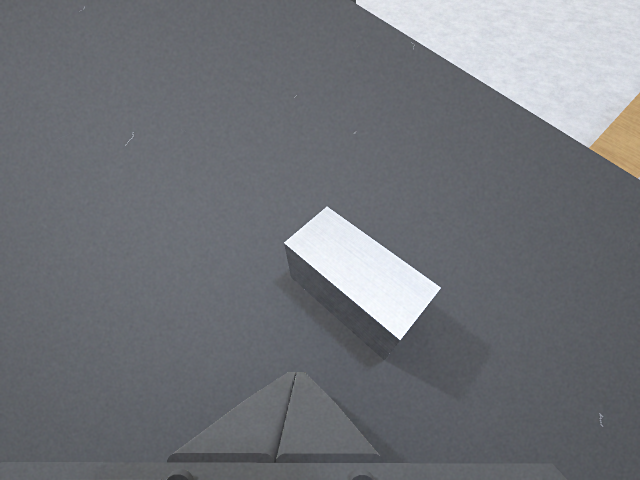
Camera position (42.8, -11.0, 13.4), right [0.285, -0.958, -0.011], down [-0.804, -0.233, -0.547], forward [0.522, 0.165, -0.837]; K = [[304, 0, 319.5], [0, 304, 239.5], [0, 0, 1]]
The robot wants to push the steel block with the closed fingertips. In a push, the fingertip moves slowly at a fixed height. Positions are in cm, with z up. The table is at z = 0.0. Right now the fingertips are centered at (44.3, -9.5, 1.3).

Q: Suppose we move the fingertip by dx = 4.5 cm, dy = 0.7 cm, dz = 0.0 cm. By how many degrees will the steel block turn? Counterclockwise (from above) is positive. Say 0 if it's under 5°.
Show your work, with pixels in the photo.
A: The push goes from (296, 376) to (313, 268).
In the photo, it goes mostly up.
The center of mass is at (355, 281).
The push's line passes left of the center of mass.
Pushing up, left of the center of mass, turns it clockwise.
Answer: -19

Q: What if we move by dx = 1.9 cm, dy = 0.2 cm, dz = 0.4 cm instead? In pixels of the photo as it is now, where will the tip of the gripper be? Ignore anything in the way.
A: (306, 323)

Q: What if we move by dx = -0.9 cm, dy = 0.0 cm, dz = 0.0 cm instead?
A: (288, 403)

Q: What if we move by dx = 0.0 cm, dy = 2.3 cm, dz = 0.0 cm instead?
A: (240, 358)
